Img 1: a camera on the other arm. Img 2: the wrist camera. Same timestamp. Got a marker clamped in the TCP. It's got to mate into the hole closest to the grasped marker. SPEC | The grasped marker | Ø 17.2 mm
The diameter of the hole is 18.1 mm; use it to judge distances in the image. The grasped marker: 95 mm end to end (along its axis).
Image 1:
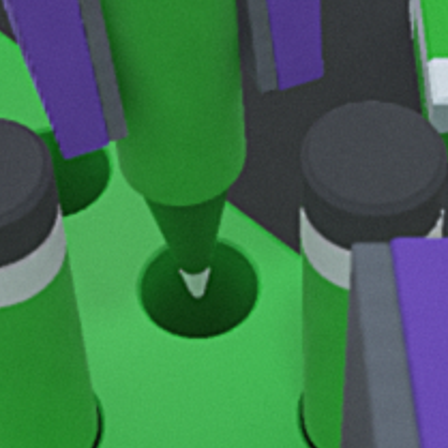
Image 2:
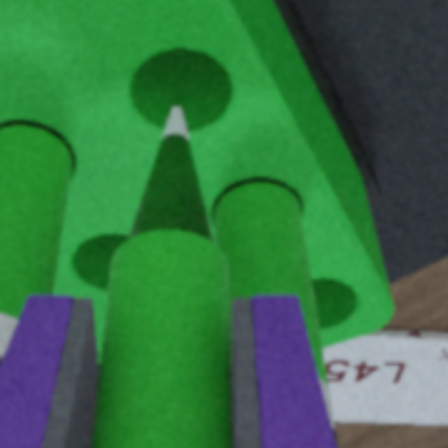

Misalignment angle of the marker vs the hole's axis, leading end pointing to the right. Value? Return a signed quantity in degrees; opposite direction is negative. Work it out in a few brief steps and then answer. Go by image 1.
Leading end at (197, 292)
50 mm back along its center line: (174, 89)
If it were straight, that would be at (178, 71)
The difference has a component of 5.1 px to the left
At about 7.79 px/mm, that's 5.1 / 7.79 = 0.7 mm
Its back end leans asin(0.7 / 50) = 1° that way, so its leading end points to the right
So: 1
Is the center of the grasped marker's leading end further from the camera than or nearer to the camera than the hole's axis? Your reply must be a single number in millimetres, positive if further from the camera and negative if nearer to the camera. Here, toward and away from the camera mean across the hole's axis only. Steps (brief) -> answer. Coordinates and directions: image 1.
Image 1: leading end at (197, 292), hole at (199, 285)
Image 2: leading end at (176, 110), hole at (181, 93)
Let g be the gap along the axis, d the offset away from image 1's camera, and s the offset to the right in image 1
s ≈ -0.3 mm
In image 1 it looks -0.9 mm out along the axis: 0.57 g + 0.82 d = -0.9
In image 2 it looks 2.9 mm out along the axis: 0.58 g - 0.79 d + 0.2 s = 2.9
Solving: g = 1.9 mm, d = -2.4 mm
So: -2.4
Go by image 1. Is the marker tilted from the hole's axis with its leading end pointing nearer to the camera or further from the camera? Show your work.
Leading end at (197, 292)
50 mm back along its center line: (174, 89)
If it were straight, that would be at (178, 71)
The difference has a component of 17.0 px nearer to the camera
At about 5.85 px/mm, that's 17.0 / 5.85 = 2.9 mm
Its back end leans asin(2.9 / 50) = 3° that way, so its leading end points further from the camera
So: Further
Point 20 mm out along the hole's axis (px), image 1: (192, 206)
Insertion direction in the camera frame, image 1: [0.05, 0.70, 0.72]
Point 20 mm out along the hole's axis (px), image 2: (181, 167)
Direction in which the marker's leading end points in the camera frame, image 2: [0.00, -0.70, 0.72]
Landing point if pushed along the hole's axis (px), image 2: (176, 104)
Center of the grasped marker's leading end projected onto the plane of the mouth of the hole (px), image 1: (198, 299)
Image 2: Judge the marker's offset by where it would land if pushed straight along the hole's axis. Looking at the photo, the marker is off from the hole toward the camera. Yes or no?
No
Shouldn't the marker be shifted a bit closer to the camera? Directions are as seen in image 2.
Yes
